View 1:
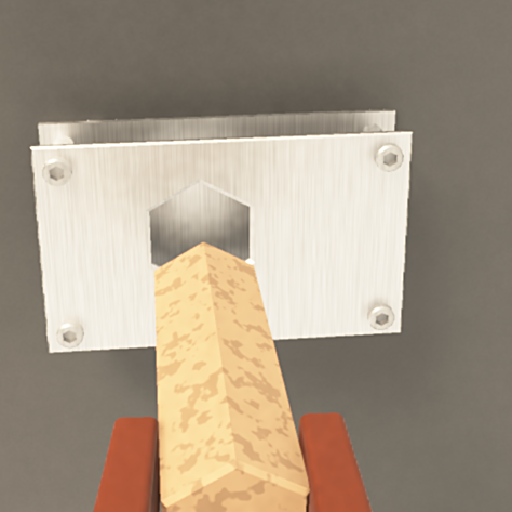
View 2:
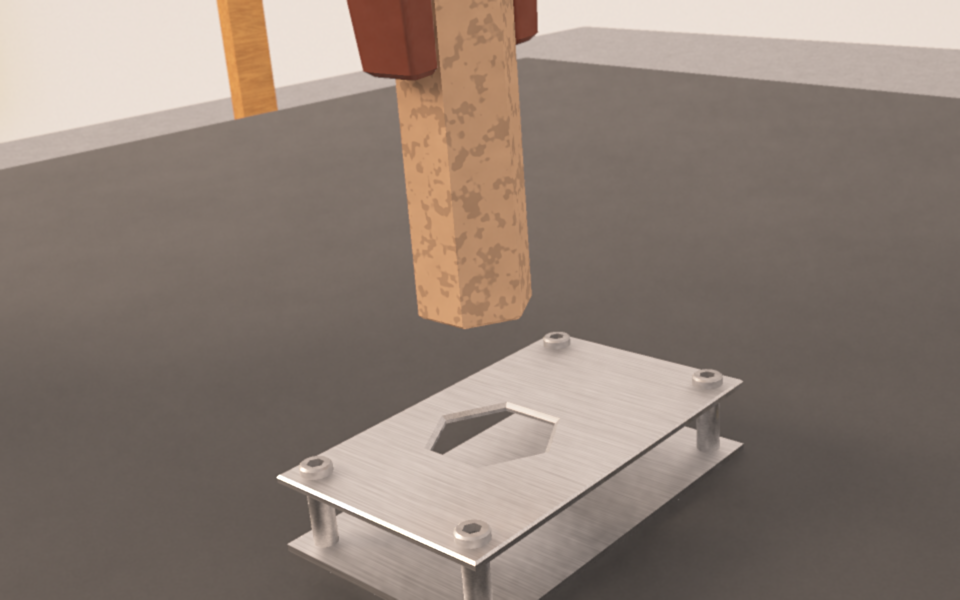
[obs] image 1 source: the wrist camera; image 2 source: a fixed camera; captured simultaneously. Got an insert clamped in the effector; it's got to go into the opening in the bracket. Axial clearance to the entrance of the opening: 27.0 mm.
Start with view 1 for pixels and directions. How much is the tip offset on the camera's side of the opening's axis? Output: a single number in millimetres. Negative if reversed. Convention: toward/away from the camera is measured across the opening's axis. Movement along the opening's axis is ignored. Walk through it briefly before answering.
View 1: tip at [204, 291], opening at [200, 236]
View 2: tip at [476, 308], opening at [493, 433]
Let g be the gap along the axis, d the offset away from view 1's camera, and s the offset to the right in view 1
s ≈ -0.6 mm
In view 1 it looks 11.0 mm out along the axis: 0.44 g + 0.9 d = 11.0
In view 2 it looks 24.2 mm out along the axis: 0.89 g - 0.28 d + 0.35 s = 24.2
Solving: g = 27.1 mm, d = -1.0 mm
Answer: 1.0
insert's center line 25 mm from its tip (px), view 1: [214, 363]
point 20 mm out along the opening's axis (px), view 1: [205, 279]
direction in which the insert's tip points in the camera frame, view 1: [-0.09, -0.32, 0.94]
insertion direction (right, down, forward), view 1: [-0.08, -0.32, 0.94]
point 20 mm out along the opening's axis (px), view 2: [485, 341]
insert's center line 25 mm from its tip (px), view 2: [466, 183]
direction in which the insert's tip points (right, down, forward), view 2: [0.07, 0.94, 0.34]
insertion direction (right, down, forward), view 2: [0.08, 0.94, 0.34]
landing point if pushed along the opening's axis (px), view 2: [486, 433]
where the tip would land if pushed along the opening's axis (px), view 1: [197, 232]
